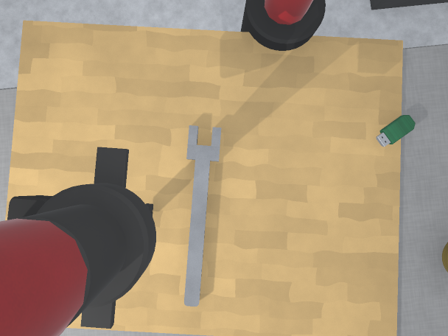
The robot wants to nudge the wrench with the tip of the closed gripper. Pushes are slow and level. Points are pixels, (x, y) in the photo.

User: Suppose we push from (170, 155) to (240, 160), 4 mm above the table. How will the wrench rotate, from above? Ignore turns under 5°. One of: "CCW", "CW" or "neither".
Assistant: CW

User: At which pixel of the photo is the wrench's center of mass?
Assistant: (199, 206)

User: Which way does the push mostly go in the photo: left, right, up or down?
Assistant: right
